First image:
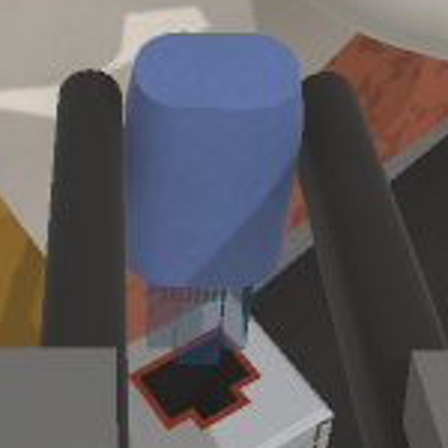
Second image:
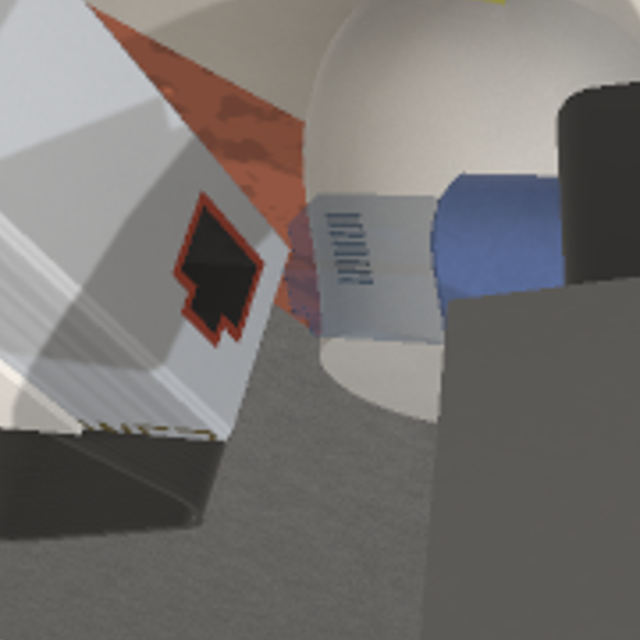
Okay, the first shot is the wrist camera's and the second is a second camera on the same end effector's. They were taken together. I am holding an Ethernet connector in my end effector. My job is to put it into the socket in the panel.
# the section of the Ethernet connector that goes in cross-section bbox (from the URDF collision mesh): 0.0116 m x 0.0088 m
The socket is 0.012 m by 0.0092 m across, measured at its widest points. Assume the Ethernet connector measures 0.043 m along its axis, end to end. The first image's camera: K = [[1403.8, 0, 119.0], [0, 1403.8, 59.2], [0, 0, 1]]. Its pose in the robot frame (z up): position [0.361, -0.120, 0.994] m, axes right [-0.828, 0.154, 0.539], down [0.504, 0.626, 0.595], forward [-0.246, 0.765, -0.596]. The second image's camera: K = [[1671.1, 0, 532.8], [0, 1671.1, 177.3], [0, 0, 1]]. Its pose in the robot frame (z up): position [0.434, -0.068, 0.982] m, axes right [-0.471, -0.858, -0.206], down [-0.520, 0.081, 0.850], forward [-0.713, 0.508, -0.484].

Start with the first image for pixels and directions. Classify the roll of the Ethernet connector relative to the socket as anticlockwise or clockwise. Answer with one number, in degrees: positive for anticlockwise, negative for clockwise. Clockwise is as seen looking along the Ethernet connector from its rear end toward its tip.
-33
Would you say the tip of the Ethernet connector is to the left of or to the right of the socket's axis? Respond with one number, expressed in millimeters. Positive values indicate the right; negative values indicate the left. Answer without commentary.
-1
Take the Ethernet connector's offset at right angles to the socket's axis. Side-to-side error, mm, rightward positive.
-1 mm
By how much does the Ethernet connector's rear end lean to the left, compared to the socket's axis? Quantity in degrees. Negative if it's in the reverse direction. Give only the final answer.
0
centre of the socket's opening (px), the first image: (194, 376)
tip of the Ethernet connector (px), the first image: (194, 326)
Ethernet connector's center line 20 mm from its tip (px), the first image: (203, 219)
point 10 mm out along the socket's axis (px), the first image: (199, 329)
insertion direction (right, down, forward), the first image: [-0.01, 0.71, 0.70]
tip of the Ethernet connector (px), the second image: (313, 264)
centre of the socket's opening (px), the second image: (220, 268)
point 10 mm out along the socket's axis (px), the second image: (314, 272)
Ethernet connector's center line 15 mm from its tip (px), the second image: (461, 271)
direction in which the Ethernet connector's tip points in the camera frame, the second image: [-0.93, -0.02, 0.36]
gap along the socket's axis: 10 mm
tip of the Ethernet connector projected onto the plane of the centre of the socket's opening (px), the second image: (222, 260)
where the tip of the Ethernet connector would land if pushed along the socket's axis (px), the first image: (190, 371)
